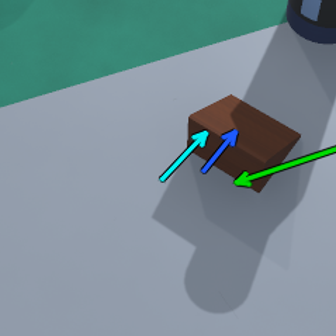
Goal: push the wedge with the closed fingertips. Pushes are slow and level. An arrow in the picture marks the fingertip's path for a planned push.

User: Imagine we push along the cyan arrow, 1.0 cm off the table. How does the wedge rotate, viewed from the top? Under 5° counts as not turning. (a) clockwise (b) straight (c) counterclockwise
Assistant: a
